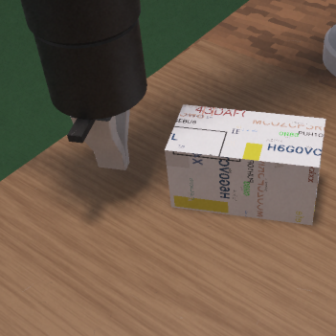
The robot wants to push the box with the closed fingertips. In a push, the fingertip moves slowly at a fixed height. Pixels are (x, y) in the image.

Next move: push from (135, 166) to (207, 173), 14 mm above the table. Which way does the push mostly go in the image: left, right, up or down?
right

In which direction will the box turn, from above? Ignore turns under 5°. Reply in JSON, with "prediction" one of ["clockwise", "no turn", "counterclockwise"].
{"prediction": "no turn"}
